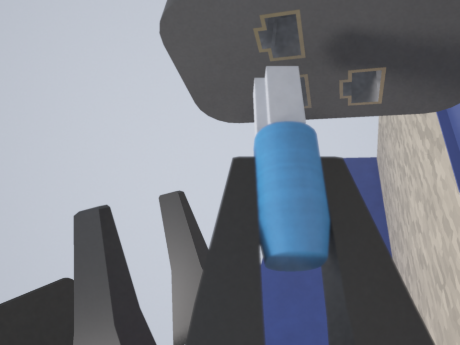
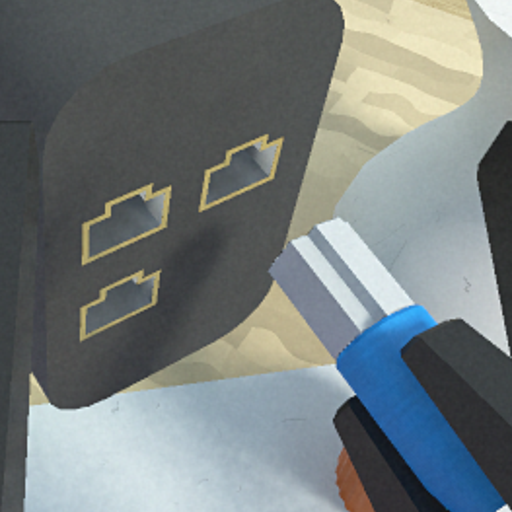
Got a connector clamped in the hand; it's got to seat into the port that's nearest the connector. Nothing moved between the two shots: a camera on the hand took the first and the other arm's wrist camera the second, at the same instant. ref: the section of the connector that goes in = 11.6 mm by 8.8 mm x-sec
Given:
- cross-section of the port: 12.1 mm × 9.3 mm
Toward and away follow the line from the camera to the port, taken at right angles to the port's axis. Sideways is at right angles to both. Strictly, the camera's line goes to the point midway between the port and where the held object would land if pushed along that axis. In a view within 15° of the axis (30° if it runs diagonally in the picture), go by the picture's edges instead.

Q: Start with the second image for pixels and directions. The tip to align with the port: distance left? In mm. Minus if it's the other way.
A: 0.0
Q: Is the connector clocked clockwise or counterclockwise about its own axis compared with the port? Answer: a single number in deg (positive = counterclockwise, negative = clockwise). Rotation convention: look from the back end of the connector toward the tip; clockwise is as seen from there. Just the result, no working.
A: -16
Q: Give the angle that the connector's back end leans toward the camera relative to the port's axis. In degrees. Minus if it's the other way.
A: -7
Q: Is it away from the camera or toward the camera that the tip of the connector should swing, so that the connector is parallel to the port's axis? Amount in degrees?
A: 7° away
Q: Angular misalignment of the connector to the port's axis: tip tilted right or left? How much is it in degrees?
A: 5° right
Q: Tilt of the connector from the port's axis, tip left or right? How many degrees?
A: 5° right
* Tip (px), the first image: [278, 85]
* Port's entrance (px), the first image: [283, 37]
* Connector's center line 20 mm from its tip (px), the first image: [286, 162]
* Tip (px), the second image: [306, 244]
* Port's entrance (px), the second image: [241, 174]
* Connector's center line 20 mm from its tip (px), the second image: [401, 365]
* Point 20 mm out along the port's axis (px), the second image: [329, 269]
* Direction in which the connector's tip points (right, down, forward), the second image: [-0.51, -0.73, 0.46]
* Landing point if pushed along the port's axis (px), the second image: [241, 174]
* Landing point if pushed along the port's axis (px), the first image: [283, 37]
